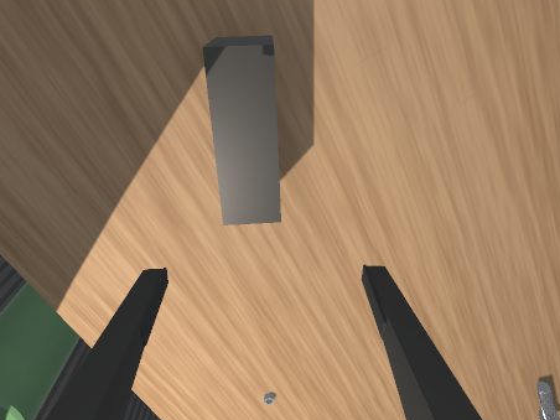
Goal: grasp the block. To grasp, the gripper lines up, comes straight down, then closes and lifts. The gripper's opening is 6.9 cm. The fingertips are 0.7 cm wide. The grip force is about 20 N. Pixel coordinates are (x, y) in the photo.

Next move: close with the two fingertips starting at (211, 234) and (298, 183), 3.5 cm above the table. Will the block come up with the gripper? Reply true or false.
false
